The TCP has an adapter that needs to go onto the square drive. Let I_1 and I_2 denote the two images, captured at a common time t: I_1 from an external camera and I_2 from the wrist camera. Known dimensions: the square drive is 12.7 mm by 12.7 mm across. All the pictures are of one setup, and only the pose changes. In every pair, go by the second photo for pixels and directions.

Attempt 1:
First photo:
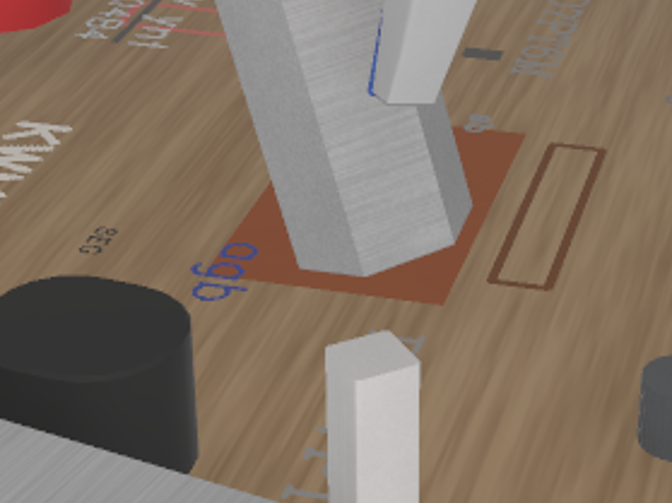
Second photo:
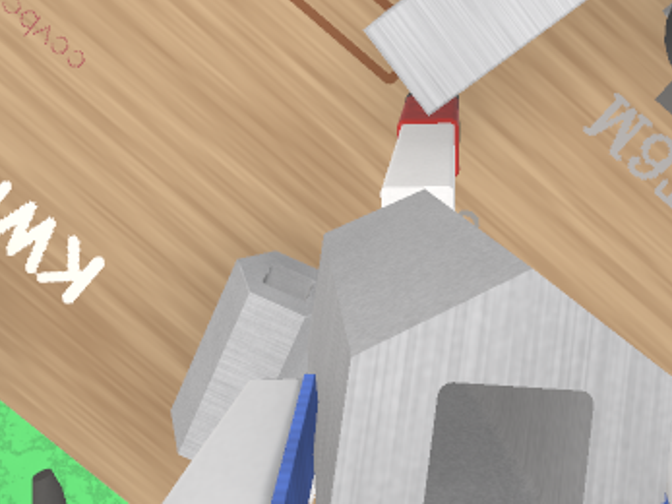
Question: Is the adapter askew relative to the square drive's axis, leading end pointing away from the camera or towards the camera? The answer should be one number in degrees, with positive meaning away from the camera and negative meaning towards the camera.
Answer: 12

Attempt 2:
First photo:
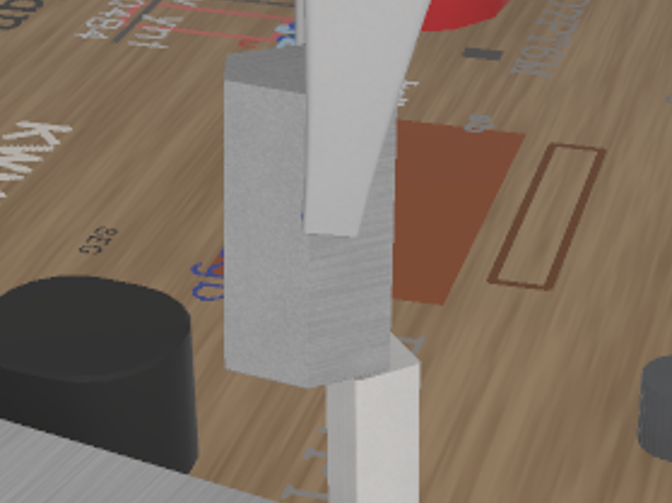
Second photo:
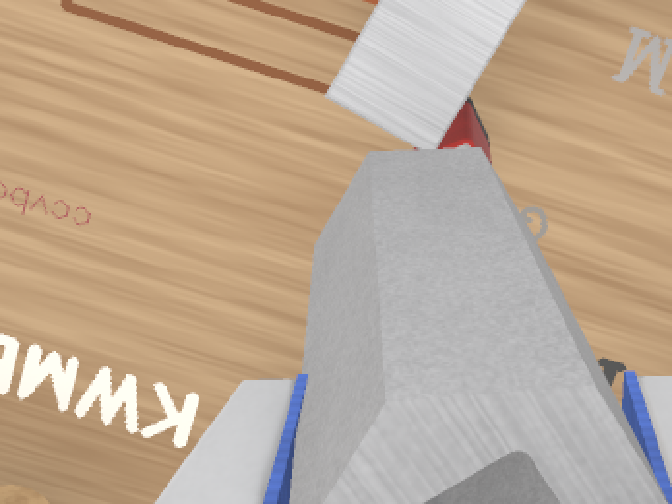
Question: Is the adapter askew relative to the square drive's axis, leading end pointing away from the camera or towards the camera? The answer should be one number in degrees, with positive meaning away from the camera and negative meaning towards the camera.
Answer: -2

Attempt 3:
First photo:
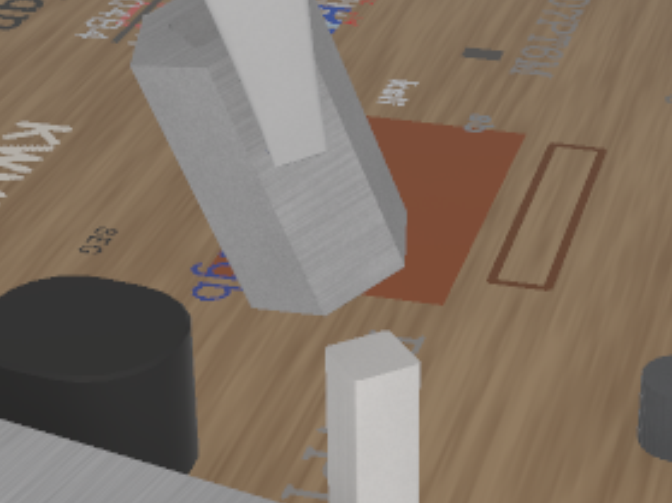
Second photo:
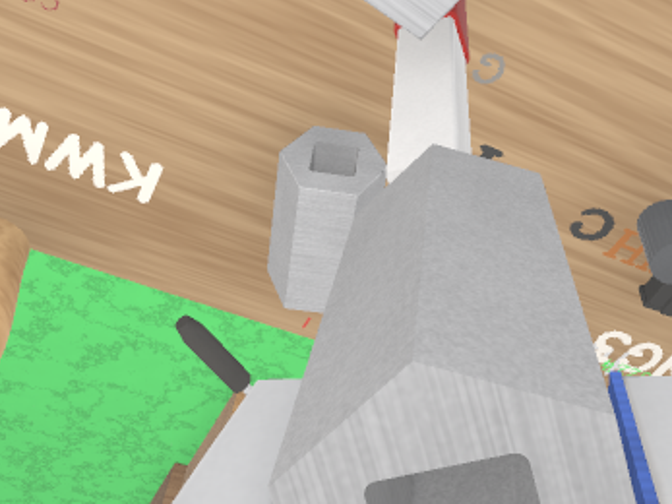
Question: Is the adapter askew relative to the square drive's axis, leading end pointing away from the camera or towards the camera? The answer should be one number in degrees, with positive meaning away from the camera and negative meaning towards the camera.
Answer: 21
